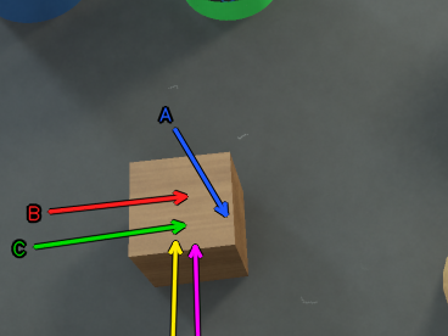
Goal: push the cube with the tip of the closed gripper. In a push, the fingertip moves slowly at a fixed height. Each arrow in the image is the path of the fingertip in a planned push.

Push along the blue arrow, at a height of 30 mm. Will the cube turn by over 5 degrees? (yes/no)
yes

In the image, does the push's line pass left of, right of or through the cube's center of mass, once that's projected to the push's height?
Right of it

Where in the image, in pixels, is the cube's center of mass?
(191, 221)

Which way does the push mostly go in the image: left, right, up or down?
down
